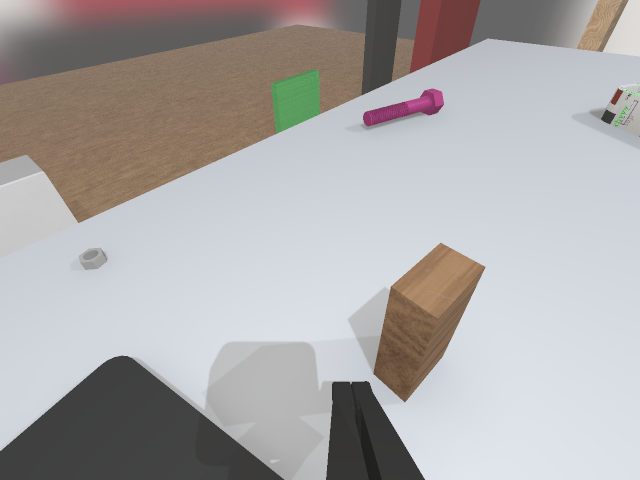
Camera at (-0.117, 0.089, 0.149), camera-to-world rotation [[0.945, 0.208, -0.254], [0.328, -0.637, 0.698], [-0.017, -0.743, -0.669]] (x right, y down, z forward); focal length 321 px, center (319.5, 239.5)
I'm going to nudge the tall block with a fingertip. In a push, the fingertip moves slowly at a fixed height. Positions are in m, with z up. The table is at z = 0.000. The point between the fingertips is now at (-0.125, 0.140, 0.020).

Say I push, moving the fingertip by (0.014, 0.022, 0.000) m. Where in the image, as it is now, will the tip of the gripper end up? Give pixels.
(396, 360)

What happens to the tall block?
It slides along with almost no turn.
